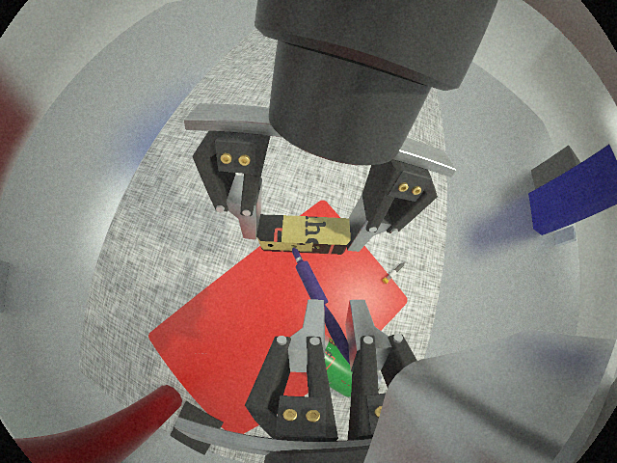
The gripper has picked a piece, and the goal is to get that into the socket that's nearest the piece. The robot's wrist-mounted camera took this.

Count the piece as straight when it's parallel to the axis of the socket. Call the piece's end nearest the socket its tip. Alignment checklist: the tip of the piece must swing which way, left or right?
right
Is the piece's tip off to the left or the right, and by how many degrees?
The left, 26°
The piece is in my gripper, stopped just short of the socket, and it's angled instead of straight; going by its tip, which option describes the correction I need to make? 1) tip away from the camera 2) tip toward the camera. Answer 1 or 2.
2
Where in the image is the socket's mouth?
[293, 246]
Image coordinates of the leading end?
[293, 248]
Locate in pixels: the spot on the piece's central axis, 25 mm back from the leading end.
[309, 279]
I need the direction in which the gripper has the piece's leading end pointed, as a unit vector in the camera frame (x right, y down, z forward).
[-0.41, -0.75, 0.51]
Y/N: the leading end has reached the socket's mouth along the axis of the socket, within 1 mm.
yes
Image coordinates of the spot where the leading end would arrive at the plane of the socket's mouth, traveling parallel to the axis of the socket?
[293, 247]
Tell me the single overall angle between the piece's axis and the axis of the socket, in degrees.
27°
